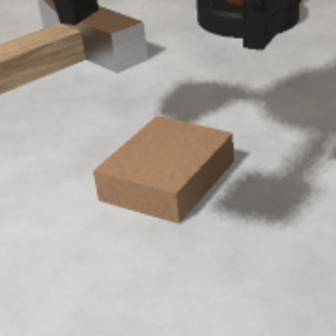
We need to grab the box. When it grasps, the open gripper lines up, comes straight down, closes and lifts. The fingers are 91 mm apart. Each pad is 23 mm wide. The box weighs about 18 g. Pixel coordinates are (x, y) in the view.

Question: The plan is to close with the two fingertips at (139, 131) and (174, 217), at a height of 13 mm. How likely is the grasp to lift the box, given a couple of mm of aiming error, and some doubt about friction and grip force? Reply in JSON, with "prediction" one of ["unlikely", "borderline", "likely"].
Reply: {"prediction": "borderline"}
